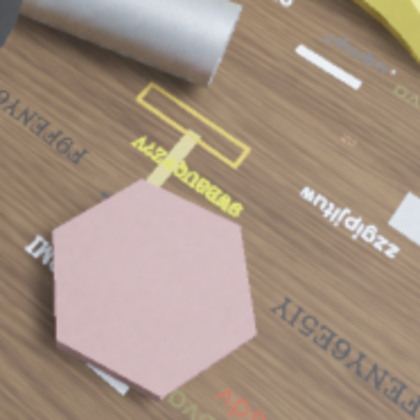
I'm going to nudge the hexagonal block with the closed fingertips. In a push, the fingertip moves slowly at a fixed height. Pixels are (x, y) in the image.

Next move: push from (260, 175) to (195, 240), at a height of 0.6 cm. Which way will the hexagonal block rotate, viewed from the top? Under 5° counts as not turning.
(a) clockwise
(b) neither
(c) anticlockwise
b
